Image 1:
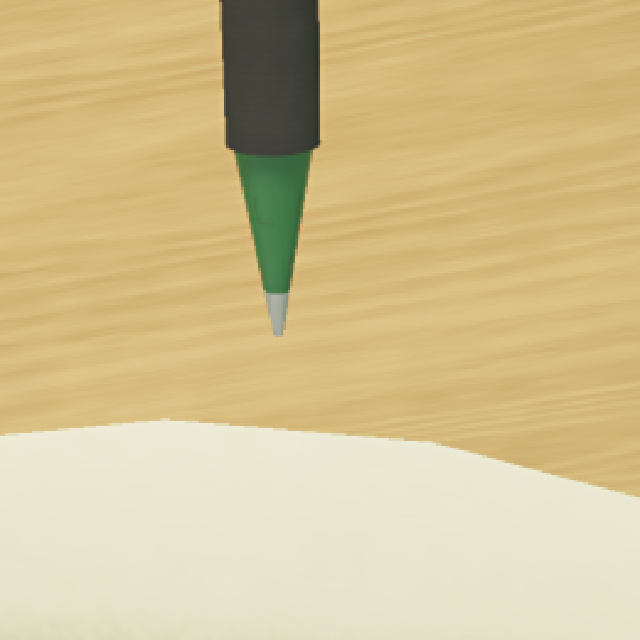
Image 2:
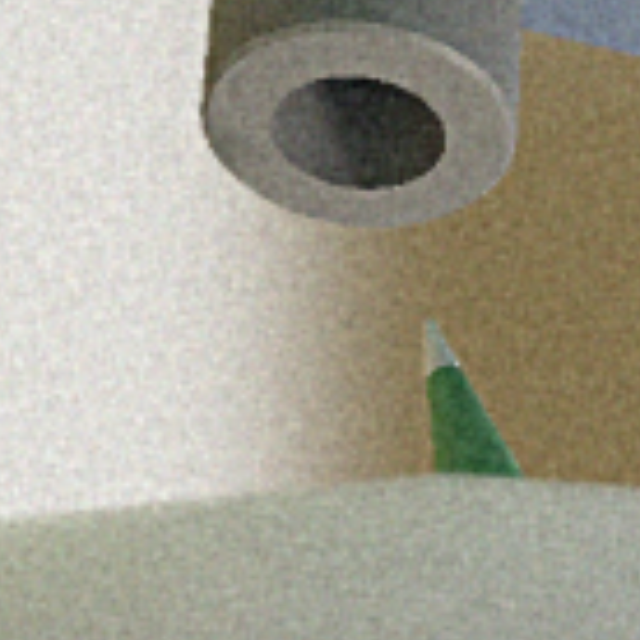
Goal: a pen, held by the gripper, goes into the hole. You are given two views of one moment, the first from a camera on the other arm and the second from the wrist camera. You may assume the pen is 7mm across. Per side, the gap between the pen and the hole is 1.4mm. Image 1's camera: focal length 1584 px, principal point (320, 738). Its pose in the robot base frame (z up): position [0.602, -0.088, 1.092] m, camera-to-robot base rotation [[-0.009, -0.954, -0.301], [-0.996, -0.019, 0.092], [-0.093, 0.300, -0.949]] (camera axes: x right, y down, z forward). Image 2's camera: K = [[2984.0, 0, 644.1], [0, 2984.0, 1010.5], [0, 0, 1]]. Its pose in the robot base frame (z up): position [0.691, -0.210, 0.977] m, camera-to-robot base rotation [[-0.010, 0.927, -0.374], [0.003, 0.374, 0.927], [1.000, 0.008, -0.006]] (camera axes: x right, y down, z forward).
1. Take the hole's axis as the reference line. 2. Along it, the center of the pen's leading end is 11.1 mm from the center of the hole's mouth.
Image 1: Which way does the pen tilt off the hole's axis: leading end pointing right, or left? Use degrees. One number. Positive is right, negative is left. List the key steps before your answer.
Leading end at (278, 335)
10 mm back along its center line: (274, 207)
If it were straight, that would be at (276, 201)
The difference has a component of 1.1 px left
At about 13.08 px/mm, that's 1.1 / 13.08 = 0.1 mm
Its back end leans asin(0.1 / 10) = 1° that way, so its leading end points right
Answer: 1
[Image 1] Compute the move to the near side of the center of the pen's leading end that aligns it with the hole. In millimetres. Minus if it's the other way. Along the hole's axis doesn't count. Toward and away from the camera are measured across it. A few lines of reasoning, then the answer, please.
Image 1: leading end at (278, 335), hole at (308, 469)
Image 2: leading end at (427, 323), hole at (358, 134)
Let g be the gap along the axis, d the offset away from image 1's camera, and s the offset to the right in image 1
s ≈ -2.3 mm
In image 1 it looks 10.5 mm out along the axis: 0.99 g + 0.13 d = 10.5
In image 2 it looks 4.5 mm across the axis (right is positive): -0.97 d - 0.24 s = 4.5
Solving: g = 11.1 mm, d = -4.1 mm
Answer: -4.1
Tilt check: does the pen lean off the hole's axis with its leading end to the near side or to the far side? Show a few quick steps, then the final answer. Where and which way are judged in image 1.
If it were straight, the pen would be seen about 87° from end-on
It's seen about 70° from end-on
Its back end leans 87 - 70 = 17° to the near side, so its leading end points to the far side
Answer: Far side
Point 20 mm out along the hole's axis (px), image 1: (305, 218)
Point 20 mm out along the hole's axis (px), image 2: (336, 443)
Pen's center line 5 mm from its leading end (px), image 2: (451, 397)
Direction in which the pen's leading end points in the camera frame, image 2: [-0.29, -0.88, 0.38]
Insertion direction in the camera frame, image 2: [0.02, -0.93, 0.37]
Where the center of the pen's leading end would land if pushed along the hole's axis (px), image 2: (437, 156)
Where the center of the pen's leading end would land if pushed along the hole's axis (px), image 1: (280, 476)
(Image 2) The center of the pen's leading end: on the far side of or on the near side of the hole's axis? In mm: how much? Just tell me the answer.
1.3 mm to the far side
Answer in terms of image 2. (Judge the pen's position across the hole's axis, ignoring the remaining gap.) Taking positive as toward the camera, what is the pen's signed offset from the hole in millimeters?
-1.3 mm
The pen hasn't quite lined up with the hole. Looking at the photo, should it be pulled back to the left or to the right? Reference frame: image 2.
It should be pulled back to the left.
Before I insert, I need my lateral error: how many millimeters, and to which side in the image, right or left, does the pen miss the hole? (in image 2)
4.4 mm, right
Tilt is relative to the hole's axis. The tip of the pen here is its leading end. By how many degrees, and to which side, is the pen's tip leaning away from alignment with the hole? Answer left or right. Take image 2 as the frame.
18 degrees, left
